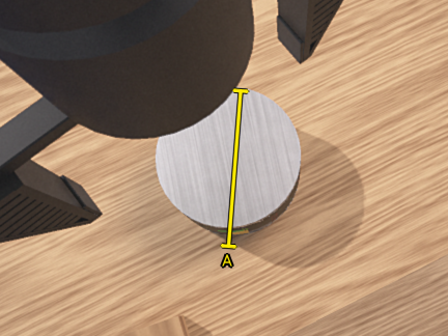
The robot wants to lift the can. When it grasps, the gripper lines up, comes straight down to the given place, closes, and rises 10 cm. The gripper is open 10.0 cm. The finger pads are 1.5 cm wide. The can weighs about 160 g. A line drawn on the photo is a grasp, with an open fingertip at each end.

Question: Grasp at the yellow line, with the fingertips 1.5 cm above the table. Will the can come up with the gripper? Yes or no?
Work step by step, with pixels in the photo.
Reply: Open fingertips: [228, 246] and [240, 90]
Way in: clear.
The fingers overlap it by 2.0 cm from their tips.
Width at the pads: 8.4 cm
Once gripped, the pads press on it head-on.
Weight: about 160 g
Center of mass: [231, 163], 0.2 cm horizontally from the middle of where it's gripped
The pads can hold that.
Answer: Yes
